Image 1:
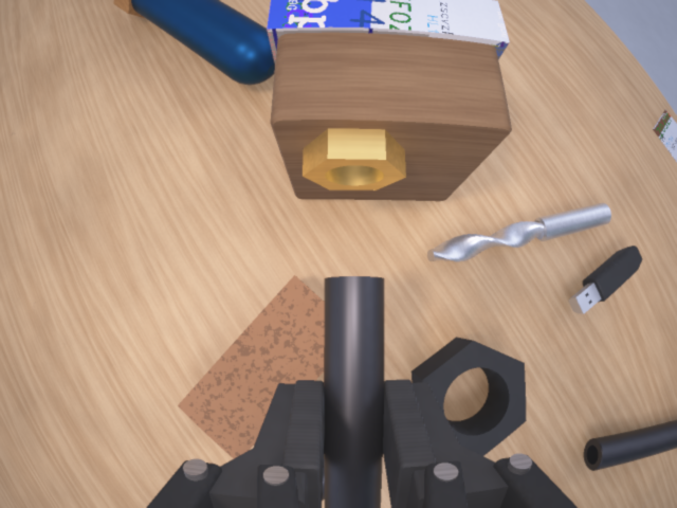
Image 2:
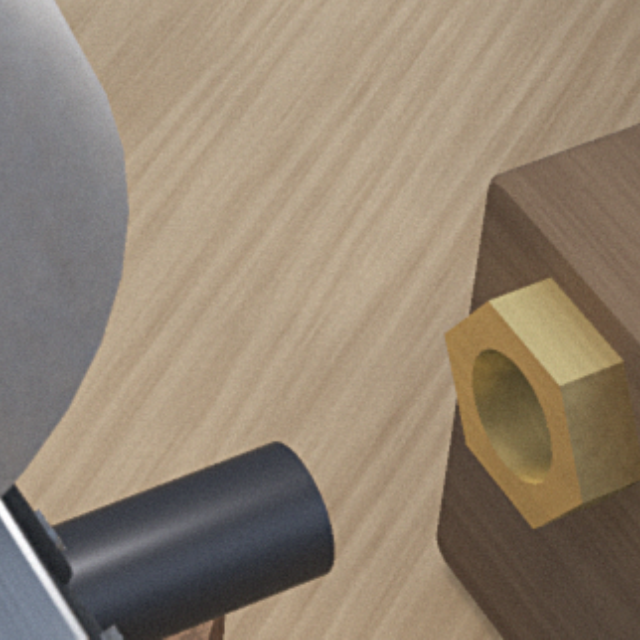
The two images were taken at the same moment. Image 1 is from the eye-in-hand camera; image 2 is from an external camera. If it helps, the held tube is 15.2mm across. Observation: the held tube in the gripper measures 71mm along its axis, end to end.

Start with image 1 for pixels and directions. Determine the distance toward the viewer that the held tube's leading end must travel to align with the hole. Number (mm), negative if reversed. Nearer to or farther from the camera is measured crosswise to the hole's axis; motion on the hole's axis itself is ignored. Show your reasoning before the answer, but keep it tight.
Image 1: tip at [354, 278], hole at [354, 176]
Image 2: tip at [298, 508], hole at [511, 416]
Let g be the gap along the axis, d the offset away from image 1's camera, and s the offset to the right in image 1
s ≈ -0.1 mm
In image 1 it looks 25.7 mm out along the axis: 0.94 g + 0.34 d = 25.7
In image 2 it looks 0.9 mm across the axis (down is positive): 0.61 d + 0.79 s = 0.9
Solving: g = 26.8 mm, d = 1.6 mm
Answer: 1.6

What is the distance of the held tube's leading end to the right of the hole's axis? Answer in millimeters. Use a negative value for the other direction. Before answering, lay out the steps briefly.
Tip at [354, 278], hole at [354, 176]
Gap along the axis ≈ 26.7 mm
Pushed straight in, it lands at [354, 178]
Its miss has a component of 0.5 px to the left
Scale that way ≈ 3.79 px/mm
Offset = 0.5 / 3.79 = 0.1 mm
Answer: -0.1
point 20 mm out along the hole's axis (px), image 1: [354, 251]
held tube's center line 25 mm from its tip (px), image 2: [91, 588]
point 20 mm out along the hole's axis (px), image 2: [353, 477]
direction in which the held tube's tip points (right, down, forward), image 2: [0.91, -0.30, 0.29]
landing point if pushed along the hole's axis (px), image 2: [509, 426]
